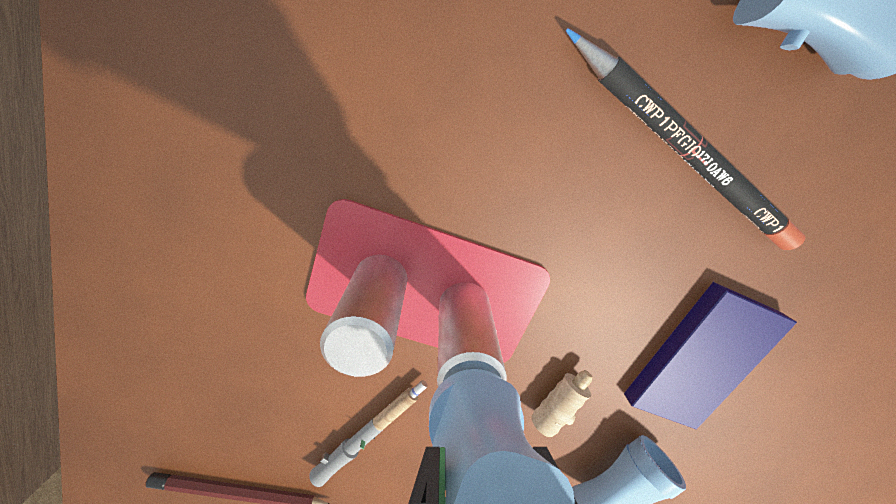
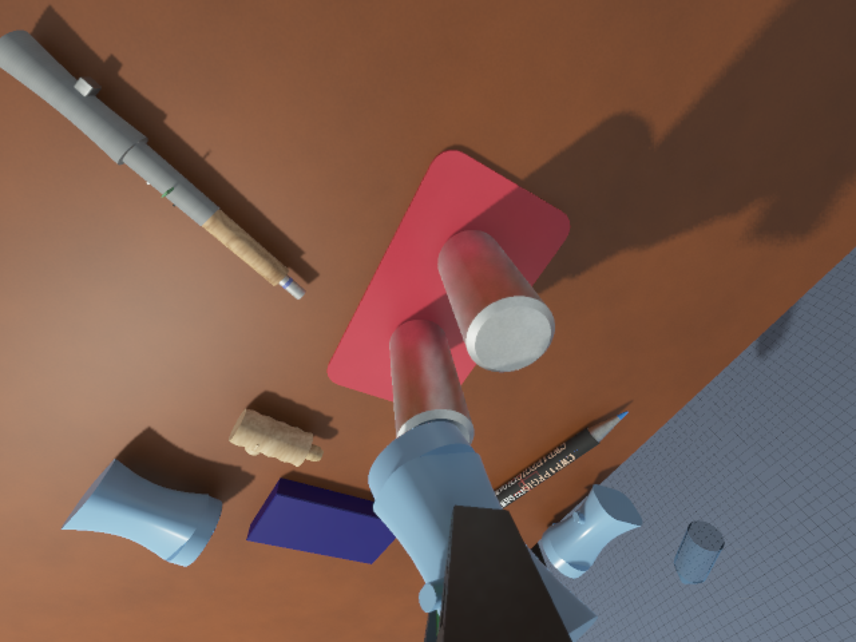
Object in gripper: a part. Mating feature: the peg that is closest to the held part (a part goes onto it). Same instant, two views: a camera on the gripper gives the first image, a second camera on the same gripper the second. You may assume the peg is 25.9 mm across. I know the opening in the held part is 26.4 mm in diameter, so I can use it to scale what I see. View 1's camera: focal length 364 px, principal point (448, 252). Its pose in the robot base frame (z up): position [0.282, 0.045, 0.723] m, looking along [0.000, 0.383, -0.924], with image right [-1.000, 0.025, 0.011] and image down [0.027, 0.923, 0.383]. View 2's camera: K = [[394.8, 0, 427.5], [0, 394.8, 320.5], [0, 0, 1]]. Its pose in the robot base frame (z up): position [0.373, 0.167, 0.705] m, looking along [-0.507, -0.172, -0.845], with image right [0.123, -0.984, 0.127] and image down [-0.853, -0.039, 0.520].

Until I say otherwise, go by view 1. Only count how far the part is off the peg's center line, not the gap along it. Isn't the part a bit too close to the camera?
No
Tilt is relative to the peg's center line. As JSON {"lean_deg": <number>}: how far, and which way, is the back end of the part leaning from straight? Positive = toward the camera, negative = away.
{"lean_deg": 21}
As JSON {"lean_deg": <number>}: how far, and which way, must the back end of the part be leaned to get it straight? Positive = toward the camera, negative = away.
{"lean_deg": -21}
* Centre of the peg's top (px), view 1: (472, 384)
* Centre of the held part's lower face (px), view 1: (473, 413)
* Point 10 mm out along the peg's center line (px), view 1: (474, 405)
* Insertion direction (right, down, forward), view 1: [-0.01, -0.38, 0.92]
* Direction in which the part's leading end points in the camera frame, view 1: [-0.04, -0.02, 1.00]
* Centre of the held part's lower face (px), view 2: (416, 459)
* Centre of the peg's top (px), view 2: (436, 442)
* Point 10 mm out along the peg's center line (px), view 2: (441, 468)
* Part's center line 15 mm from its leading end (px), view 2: (440, 500)
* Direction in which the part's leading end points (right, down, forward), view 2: [-0.47, -0.53, 0.70]
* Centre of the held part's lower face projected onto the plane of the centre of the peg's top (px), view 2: (414, 443)
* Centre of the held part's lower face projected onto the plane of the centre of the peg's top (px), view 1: (472, 399)
